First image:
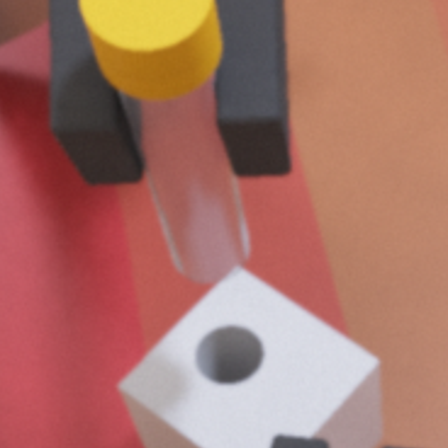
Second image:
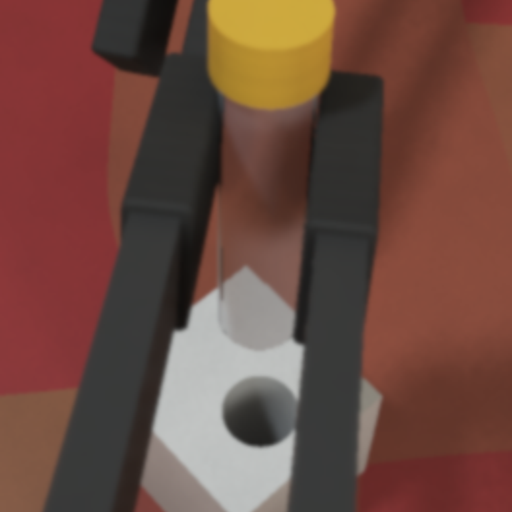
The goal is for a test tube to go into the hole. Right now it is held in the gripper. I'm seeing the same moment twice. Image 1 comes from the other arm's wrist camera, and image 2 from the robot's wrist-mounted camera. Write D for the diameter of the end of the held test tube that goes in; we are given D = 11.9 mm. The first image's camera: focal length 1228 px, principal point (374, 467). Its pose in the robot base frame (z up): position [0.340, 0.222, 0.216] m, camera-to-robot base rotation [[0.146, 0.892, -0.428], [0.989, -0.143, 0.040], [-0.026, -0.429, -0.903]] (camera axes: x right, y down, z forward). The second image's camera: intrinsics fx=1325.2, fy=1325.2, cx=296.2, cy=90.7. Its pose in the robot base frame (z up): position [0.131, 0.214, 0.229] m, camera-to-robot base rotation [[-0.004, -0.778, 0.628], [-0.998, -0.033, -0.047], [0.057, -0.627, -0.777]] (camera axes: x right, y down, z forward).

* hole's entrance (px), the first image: (229, 354)
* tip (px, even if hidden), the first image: (211, 252)
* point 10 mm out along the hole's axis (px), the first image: (221, 324)
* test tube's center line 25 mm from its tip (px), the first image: (188, 163)
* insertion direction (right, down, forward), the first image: [0.03, 0.43, 0.90]
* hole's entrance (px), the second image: (260, 411)
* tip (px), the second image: (259, 319)
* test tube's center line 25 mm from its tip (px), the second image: (263, 203)
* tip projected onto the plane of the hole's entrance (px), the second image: (252, 411)
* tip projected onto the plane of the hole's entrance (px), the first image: (236, 352)

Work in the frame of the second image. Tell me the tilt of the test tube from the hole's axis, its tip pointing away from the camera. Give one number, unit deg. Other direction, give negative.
-7

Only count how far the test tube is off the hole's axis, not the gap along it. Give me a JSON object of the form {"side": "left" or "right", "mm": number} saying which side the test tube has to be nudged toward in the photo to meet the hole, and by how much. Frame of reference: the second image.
{"side": "right", "mm": 1.2}

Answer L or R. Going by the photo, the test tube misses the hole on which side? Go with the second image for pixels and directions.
L

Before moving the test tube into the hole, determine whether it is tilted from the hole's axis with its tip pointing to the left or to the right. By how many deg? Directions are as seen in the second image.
1 degree right

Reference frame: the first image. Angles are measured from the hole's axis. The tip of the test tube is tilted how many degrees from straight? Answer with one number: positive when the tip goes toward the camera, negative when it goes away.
-7°
